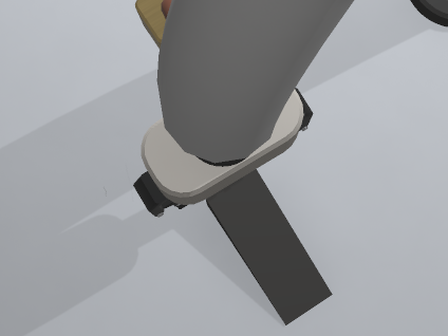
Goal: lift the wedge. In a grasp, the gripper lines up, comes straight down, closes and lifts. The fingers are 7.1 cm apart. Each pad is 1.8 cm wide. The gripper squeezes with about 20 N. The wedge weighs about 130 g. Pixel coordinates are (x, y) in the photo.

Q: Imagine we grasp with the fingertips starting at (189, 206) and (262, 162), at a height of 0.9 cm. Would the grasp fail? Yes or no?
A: No
